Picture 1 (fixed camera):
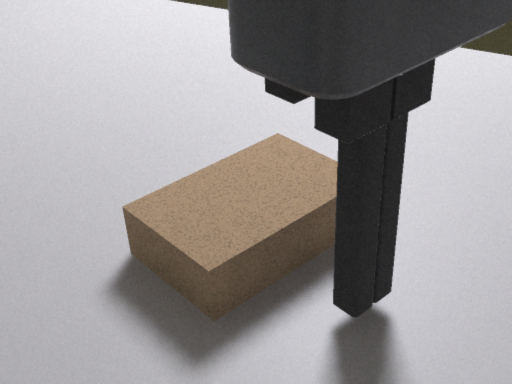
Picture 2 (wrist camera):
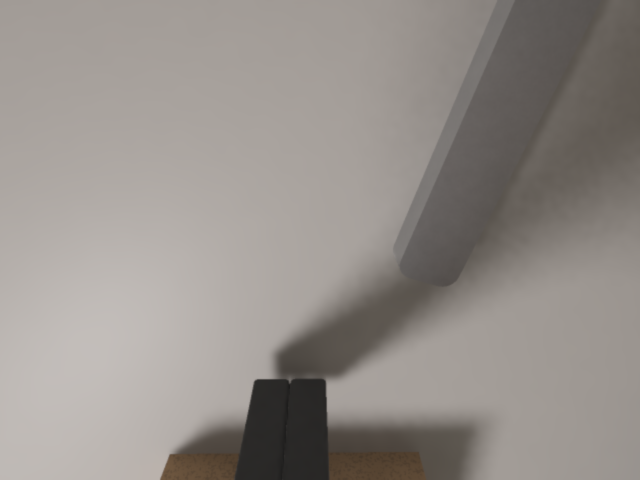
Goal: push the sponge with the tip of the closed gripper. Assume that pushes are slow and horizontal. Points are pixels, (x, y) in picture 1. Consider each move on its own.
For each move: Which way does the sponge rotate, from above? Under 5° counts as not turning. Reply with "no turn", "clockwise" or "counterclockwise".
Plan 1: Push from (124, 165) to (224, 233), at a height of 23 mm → counterclockwise
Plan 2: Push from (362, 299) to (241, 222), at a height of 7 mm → no turn
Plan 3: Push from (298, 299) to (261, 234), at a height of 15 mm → no turn
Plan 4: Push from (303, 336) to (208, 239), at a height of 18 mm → clockwise
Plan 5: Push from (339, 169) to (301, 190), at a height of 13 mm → no turn
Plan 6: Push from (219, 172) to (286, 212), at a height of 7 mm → clockwise
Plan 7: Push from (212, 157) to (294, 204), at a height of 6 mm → clockwise
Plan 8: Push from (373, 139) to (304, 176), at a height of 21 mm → no turn
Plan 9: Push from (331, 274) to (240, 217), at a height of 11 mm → no turn
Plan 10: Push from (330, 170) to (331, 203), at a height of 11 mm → clockwise
